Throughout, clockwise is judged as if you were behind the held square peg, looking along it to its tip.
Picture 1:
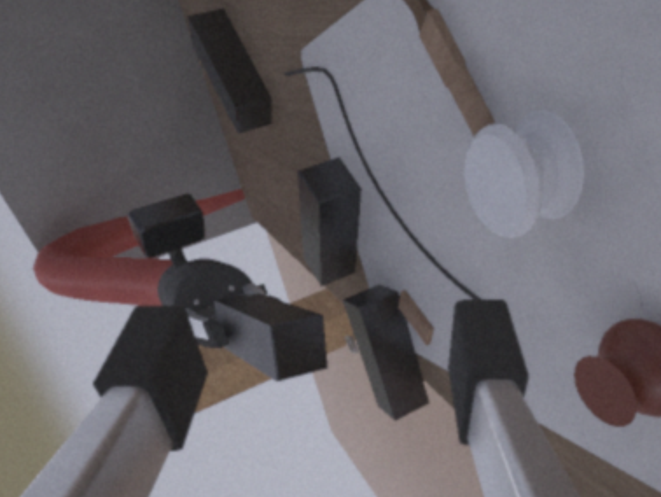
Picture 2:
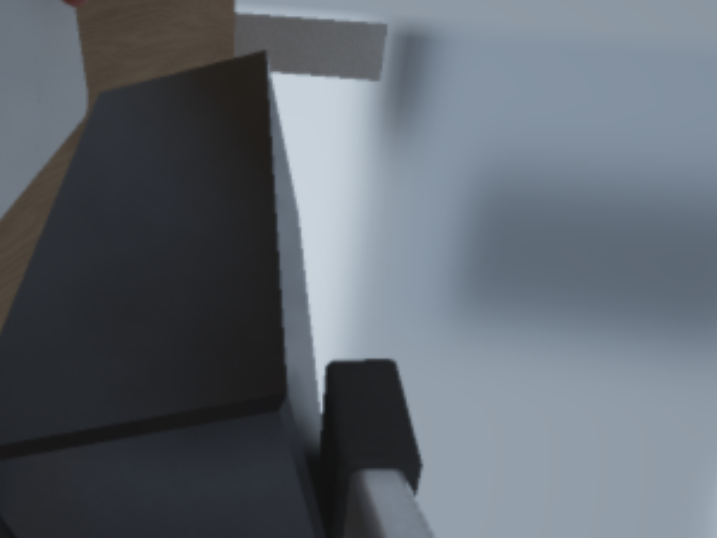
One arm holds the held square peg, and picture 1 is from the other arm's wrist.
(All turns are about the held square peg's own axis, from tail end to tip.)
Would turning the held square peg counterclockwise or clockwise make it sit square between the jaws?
clockwise
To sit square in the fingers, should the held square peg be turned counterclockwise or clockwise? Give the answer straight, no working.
clockwise
